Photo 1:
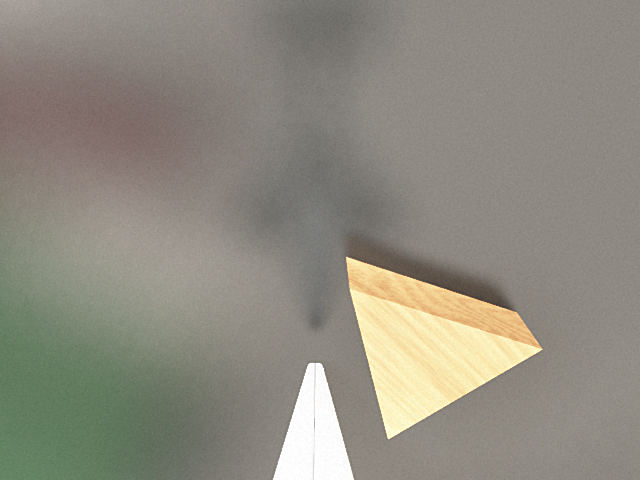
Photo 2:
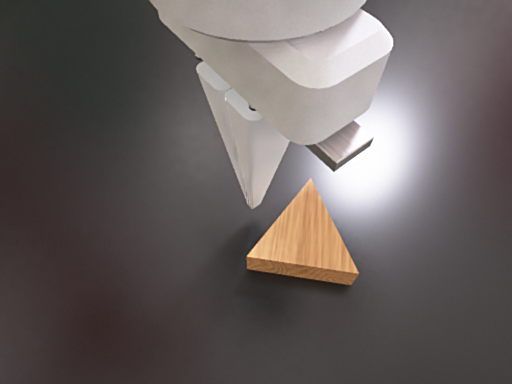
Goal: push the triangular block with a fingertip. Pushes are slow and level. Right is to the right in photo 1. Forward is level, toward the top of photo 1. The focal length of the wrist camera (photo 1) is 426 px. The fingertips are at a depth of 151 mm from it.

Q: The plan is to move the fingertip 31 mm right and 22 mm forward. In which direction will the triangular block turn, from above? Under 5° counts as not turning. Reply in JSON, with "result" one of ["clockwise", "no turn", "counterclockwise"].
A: {"result": "clockwise"}

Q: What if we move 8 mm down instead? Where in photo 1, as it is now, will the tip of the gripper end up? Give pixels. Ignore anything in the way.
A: [315, 353]
